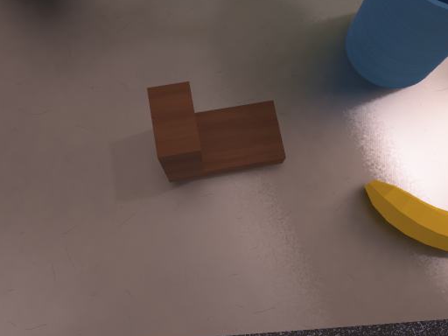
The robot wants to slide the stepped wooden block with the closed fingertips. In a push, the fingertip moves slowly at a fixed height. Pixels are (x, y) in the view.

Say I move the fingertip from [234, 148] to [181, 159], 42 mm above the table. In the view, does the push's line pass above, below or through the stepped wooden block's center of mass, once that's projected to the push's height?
Below it

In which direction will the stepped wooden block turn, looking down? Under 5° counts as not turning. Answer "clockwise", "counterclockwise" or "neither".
clockwise
